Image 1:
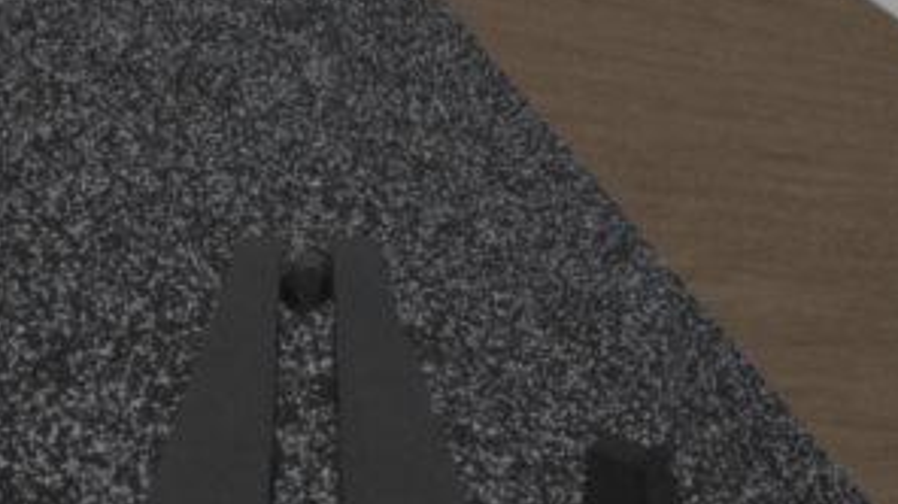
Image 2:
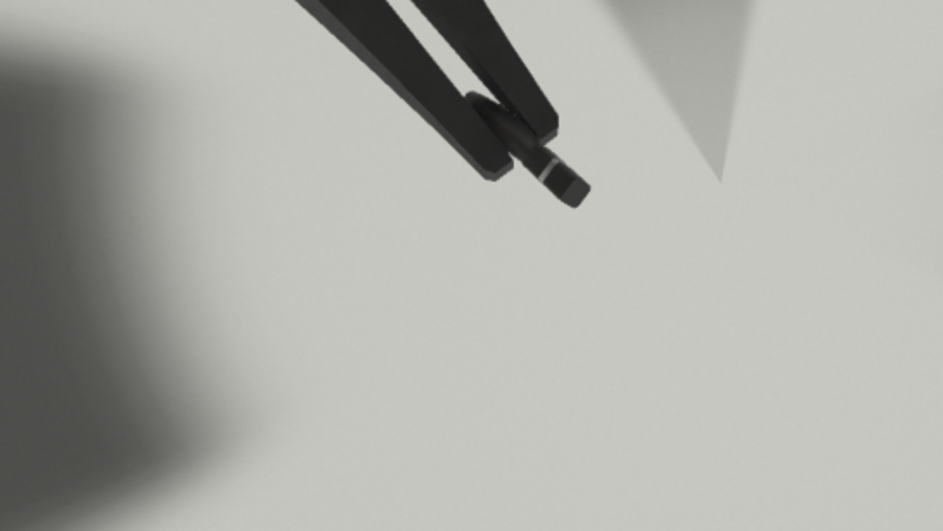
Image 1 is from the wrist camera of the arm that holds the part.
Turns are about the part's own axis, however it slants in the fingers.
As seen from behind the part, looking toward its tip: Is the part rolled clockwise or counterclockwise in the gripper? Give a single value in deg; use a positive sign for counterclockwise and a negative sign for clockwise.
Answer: -23
